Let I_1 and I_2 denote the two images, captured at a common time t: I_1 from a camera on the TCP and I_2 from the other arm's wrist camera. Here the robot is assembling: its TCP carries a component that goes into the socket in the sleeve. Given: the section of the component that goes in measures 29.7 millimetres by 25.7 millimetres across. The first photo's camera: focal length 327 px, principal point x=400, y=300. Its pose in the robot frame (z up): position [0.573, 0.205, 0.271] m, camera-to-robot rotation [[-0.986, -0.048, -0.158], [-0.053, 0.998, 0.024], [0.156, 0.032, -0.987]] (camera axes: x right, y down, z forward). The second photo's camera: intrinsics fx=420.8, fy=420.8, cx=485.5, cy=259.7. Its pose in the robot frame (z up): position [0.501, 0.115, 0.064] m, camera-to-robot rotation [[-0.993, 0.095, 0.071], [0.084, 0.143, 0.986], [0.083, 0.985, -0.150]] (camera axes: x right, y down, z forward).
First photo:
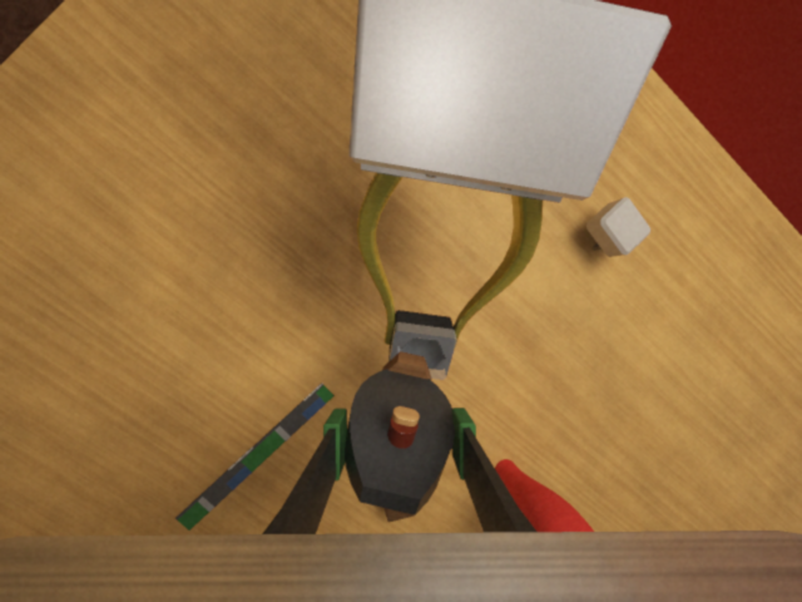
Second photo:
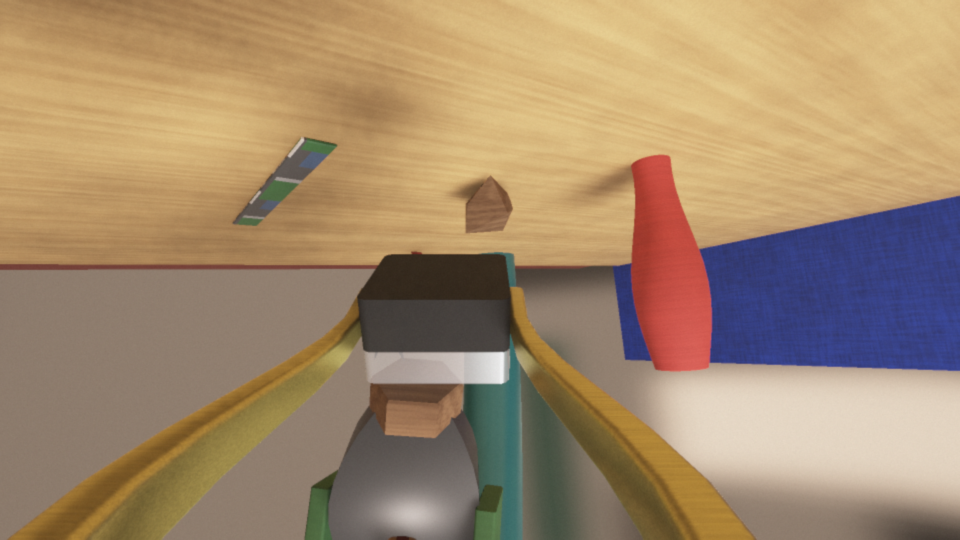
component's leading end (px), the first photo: x=407, y=370
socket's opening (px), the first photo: x=421, y=356
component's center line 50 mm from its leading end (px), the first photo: x=398, y=436
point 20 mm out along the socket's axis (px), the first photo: x=423, y=378
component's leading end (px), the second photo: x=417, y=378
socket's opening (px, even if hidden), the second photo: x=443, y=348
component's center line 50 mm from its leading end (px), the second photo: x=407, y=503
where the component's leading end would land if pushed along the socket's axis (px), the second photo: x=415, y=345
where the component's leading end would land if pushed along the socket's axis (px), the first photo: x=407, y=357
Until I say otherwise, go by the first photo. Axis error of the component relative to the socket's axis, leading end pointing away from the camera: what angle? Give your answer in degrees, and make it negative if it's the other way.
5
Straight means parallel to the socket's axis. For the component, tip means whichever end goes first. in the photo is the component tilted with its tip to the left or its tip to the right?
right
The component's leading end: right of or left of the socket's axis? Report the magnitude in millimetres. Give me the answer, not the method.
left, 9 mm
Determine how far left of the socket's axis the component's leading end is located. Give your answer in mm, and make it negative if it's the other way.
9
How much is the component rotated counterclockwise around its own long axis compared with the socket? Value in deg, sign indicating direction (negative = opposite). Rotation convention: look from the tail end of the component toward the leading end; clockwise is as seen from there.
-2
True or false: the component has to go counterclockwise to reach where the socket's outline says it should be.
True.
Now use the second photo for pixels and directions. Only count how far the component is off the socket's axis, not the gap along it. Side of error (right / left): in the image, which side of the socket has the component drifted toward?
Left
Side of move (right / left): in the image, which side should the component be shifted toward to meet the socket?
Right
